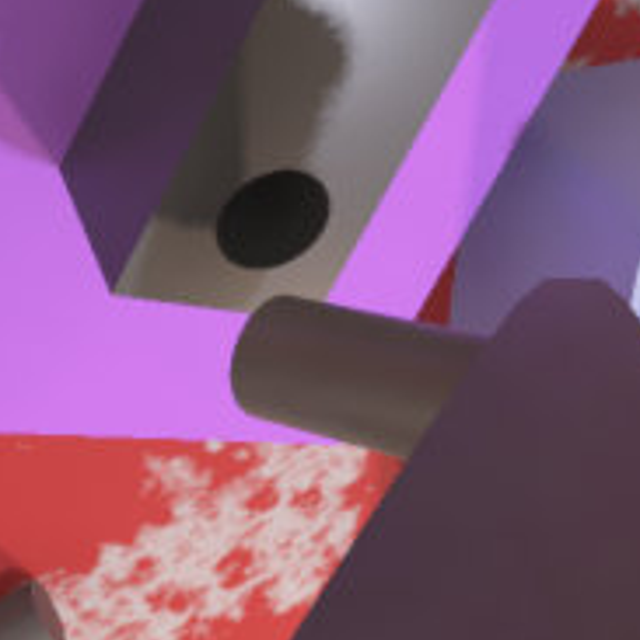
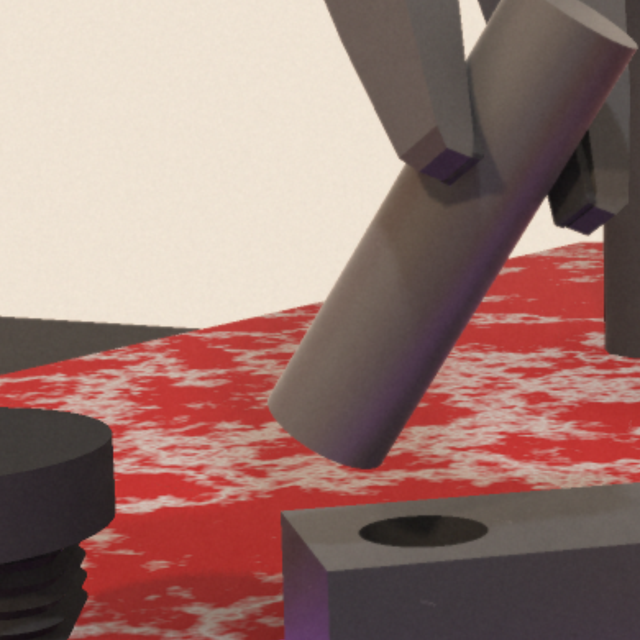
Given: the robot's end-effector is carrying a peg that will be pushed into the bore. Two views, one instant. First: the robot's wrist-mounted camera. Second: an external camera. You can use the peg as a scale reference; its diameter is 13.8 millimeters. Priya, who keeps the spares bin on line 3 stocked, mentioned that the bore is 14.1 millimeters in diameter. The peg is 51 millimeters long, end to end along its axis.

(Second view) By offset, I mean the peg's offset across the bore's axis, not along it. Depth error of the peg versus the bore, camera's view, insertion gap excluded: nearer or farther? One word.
nearer
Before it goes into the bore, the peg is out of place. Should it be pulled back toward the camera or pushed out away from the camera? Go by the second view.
Pushed out
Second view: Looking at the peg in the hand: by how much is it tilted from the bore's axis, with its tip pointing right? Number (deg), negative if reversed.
-30
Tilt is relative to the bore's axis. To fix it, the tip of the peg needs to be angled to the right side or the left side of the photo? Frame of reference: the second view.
It needs to be angled to the right side.
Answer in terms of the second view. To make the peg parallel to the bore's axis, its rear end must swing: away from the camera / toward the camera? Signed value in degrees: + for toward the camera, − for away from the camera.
-14
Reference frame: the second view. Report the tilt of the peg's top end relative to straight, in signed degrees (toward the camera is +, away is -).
+14°
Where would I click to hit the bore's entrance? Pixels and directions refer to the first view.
x=274, y=220
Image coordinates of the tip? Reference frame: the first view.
x=274, y=355
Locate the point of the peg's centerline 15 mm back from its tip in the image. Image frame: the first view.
x=382, y=381
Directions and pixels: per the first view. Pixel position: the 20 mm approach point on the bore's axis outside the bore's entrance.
x=341, y=320
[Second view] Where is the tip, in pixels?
x=326, y=429
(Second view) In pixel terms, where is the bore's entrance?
x=423, y=530
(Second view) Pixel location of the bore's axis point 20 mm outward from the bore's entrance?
x=420, y=349
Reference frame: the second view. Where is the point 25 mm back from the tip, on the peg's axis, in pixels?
x=443, y=233
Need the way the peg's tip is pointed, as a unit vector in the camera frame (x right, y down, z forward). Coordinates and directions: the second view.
[-0.51, 0.80, 0.30]
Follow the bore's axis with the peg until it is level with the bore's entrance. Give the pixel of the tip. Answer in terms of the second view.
x=329, y=540
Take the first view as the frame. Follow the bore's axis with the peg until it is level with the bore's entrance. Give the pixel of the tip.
x=239, y=293
